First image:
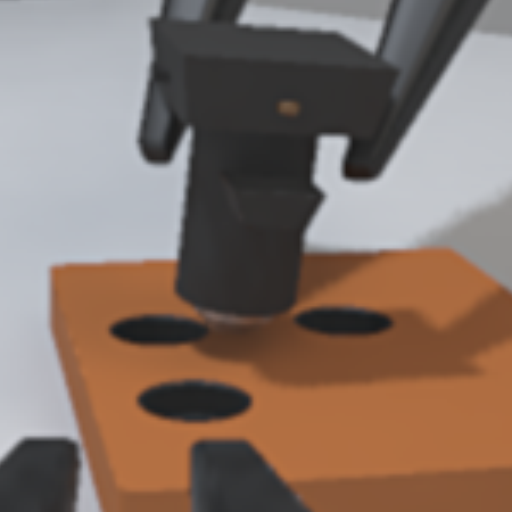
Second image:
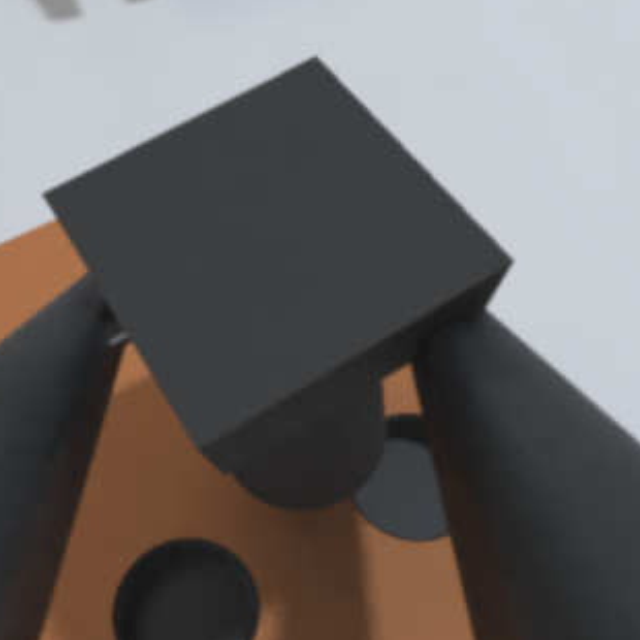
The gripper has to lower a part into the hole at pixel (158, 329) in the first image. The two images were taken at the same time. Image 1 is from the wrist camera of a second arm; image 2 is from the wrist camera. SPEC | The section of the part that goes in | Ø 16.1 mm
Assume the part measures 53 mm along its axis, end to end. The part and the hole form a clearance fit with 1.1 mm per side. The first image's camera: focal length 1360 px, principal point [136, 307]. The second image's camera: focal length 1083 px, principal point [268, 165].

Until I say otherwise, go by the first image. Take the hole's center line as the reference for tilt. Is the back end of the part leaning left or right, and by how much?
Right, 6°

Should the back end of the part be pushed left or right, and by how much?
Left, 6°

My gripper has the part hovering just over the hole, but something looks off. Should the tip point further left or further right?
Further right.

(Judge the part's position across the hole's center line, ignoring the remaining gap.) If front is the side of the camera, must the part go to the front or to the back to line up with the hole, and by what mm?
To the back, 7.0 mm.

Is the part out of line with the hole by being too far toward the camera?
Yes

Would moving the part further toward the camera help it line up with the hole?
No

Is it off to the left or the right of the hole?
right

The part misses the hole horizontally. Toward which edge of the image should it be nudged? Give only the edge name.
left

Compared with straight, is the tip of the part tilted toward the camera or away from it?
The tip is tilted 2° away from the camera.

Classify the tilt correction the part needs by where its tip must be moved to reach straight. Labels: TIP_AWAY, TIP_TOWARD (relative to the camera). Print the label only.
TIP_TOWARD
